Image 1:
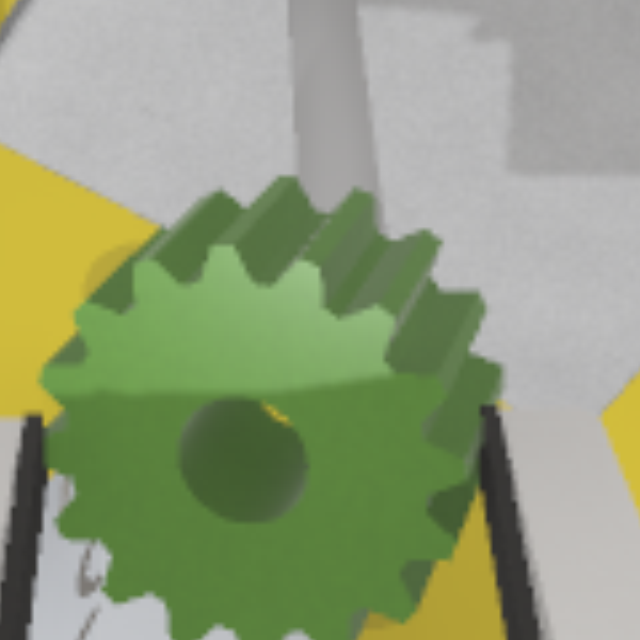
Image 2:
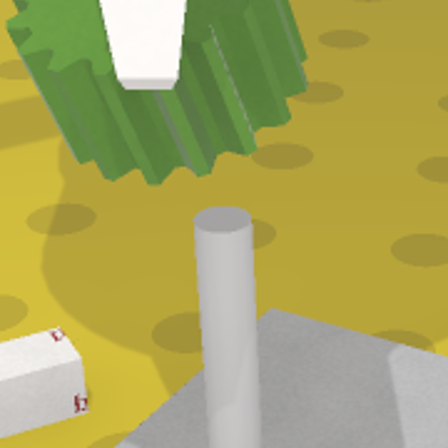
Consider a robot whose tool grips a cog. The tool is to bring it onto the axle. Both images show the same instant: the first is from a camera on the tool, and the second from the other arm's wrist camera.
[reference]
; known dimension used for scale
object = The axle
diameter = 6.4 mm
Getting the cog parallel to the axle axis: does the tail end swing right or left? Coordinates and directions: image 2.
Right
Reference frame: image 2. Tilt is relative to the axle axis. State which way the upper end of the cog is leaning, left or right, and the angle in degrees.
Left, 15 degrees
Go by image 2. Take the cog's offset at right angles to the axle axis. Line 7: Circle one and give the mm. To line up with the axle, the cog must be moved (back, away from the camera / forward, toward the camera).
Back, away from the camera, 3 mm
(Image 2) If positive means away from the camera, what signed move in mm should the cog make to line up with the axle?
+3 mm
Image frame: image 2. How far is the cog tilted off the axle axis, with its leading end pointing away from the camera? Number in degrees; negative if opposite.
+16
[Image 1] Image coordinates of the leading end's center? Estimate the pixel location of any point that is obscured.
(303, 370)
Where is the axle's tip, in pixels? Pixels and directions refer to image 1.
(345, 262)
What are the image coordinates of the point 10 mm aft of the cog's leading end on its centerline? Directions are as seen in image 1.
(261, 432)
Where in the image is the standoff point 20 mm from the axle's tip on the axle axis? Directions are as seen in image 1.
(362, 440)
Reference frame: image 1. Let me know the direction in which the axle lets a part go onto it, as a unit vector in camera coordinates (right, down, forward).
[0.01, -0.47, 0.88]
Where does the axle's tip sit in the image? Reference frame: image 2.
(222, 219)
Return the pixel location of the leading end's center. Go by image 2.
(185, 94)
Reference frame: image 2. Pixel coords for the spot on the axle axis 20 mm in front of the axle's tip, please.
(212, 47)
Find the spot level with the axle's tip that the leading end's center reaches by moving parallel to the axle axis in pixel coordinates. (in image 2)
(195, 235)
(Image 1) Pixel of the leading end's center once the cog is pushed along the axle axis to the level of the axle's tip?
(295, 229)
